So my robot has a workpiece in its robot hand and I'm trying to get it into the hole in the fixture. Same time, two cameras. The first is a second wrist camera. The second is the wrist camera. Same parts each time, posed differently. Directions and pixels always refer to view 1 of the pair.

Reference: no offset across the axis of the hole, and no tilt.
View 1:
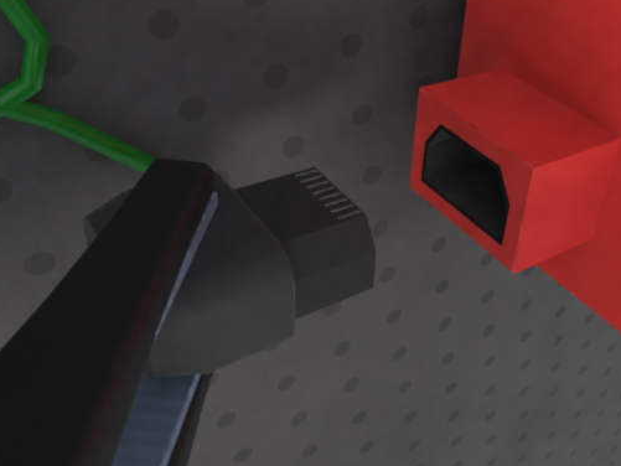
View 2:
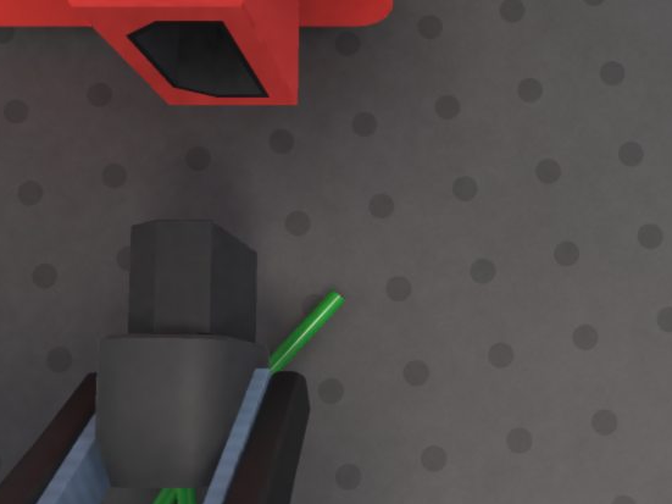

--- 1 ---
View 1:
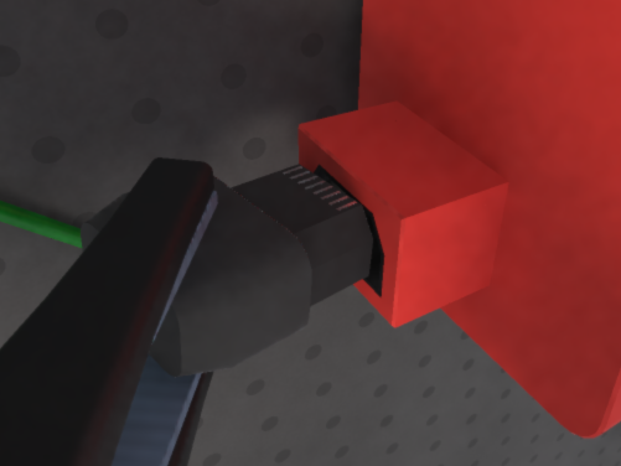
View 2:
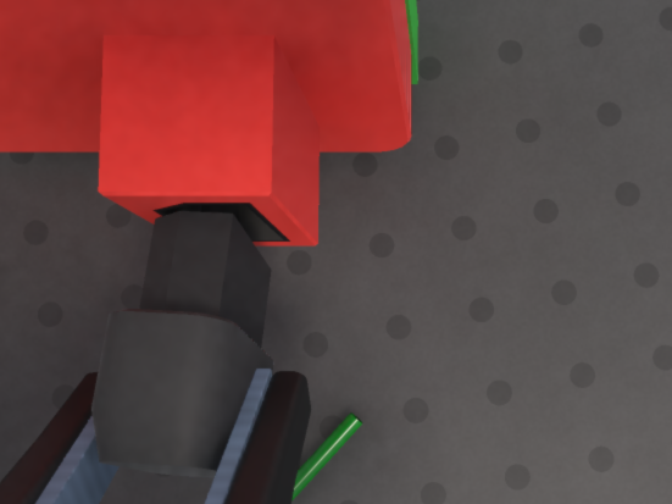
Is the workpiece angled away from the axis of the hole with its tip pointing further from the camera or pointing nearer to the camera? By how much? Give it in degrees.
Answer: 10° further

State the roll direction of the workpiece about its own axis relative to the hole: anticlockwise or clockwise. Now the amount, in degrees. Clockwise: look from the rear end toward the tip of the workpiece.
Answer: 0°
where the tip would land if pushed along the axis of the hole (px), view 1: (339, 210)
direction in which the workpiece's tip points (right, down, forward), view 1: [0.65, -0.32, 0.69]
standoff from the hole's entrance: 2.0 mm

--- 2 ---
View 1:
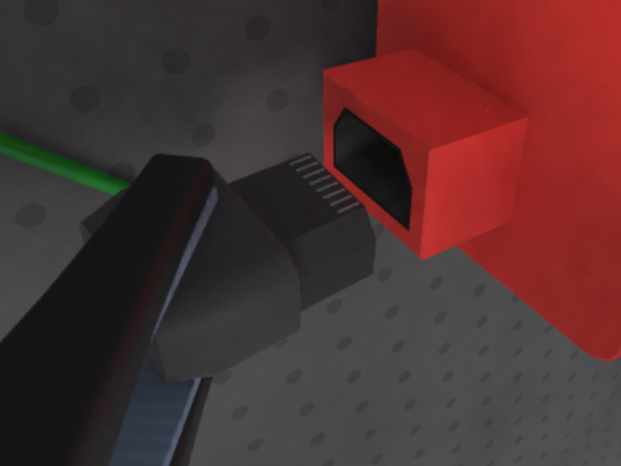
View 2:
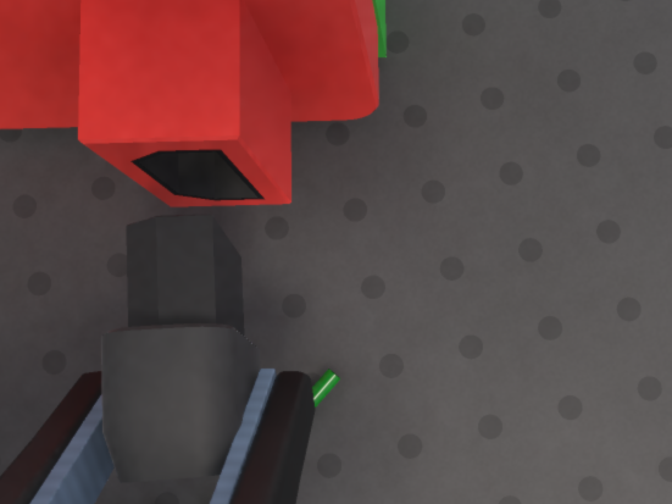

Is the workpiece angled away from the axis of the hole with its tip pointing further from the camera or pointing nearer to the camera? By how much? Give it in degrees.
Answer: 0°

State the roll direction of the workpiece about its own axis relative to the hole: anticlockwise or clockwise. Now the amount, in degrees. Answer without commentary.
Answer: 7° clockwise
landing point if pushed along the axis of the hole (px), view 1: (394, 185)
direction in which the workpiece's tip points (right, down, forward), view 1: [0.75, -0.37, 0.55]
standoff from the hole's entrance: 10.5 mm

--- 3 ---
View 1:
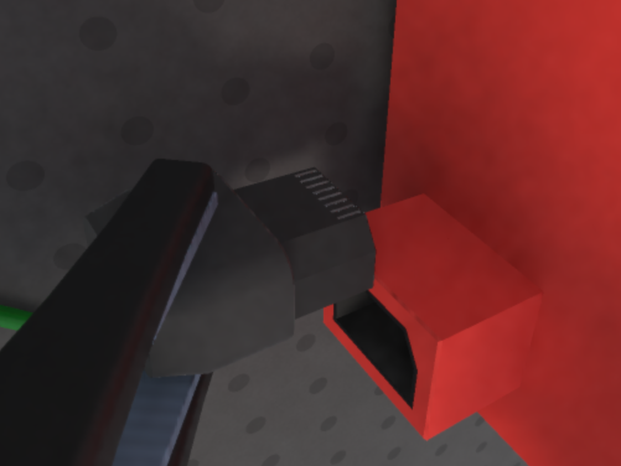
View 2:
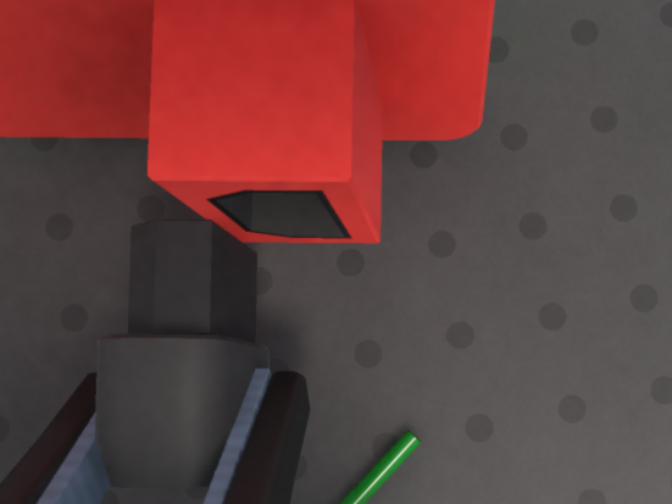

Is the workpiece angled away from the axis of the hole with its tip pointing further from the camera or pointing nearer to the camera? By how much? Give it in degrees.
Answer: 1° nearer

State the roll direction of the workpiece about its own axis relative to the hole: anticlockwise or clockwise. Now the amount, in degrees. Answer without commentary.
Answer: 0°
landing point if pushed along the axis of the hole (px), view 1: (340, 220)
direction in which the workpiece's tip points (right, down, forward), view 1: [0.78, -0.28, 0.56]
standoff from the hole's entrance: 0.2 mm

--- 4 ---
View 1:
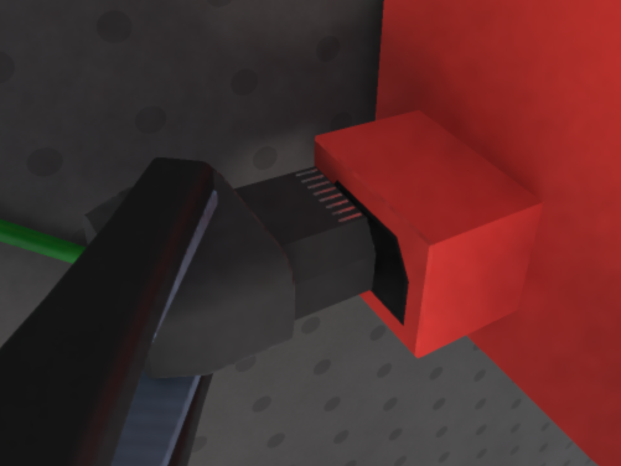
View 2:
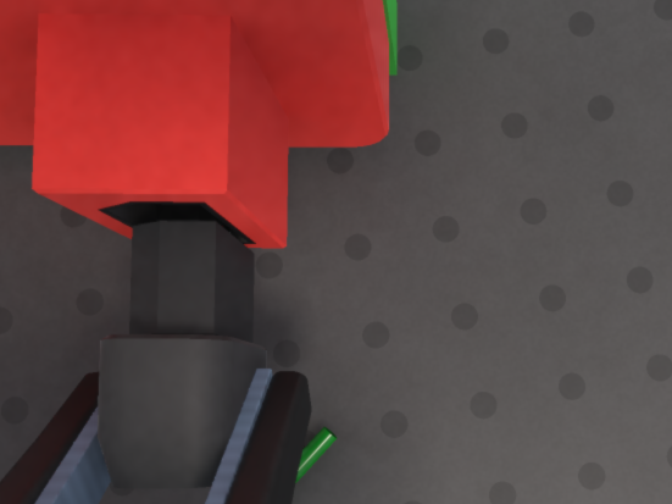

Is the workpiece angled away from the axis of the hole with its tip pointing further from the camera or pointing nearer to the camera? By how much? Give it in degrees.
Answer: 0°

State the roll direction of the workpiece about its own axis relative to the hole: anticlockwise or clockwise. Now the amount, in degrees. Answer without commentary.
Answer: 2° clockwise
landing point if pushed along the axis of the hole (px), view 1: (340, 220)
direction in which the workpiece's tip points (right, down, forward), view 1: [0.78, -0.28, 0.56]
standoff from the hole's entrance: 0.2 mm

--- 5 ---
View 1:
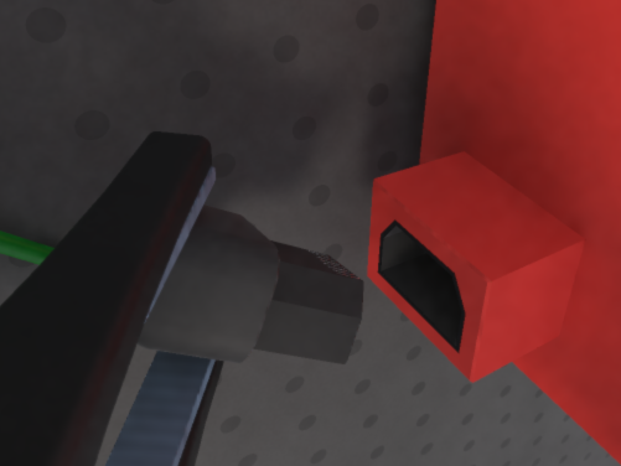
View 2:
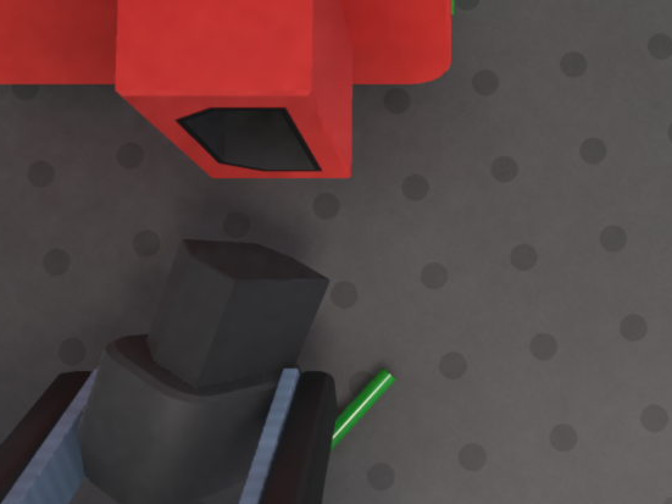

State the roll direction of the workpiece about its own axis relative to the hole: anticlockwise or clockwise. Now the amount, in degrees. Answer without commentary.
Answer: 20° anticlockwise
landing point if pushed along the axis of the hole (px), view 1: (412, 271)
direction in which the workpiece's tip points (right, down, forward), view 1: [0.81, 0.26, 0.52]
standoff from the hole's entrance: 14.2 mm
